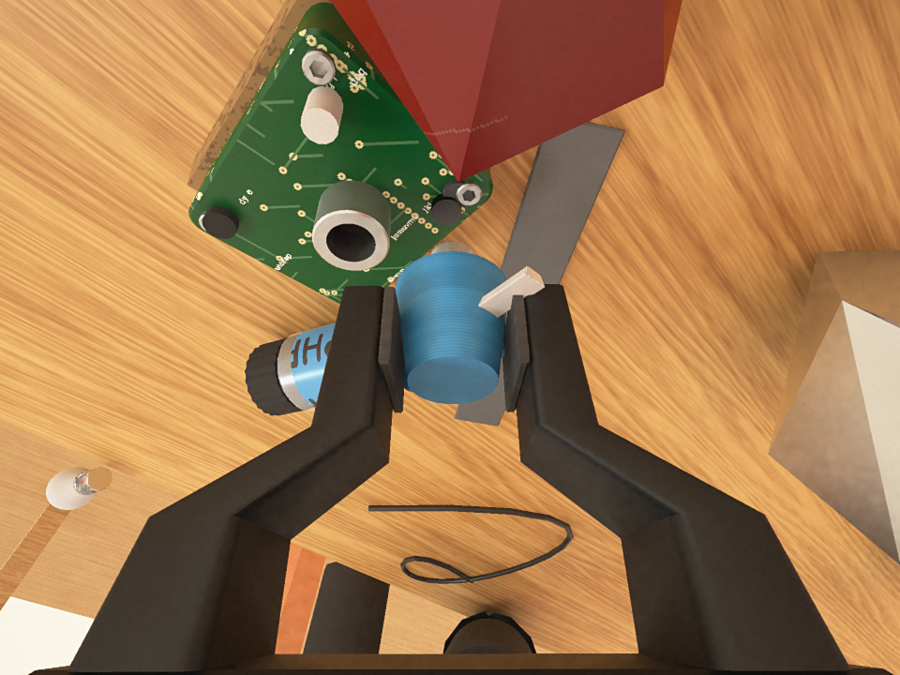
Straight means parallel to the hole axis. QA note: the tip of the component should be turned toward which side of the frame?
Left

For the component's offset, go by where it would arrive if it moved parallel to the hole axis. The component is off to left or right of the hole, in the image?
Right

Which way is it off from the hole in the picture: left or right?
Right

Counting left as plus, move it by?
21.8 mm

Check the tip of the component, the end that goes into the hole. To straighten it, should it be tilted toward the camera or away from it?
Away from it

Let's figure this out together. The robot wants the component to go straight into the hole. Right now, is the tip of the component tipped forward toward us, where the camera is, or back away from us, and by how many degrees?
Forward toward us, 3 degrees.

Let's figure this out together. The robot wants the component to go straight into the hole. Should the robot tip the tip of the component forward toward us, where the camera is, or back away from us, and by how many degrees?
Back away from us, 3 degrees.
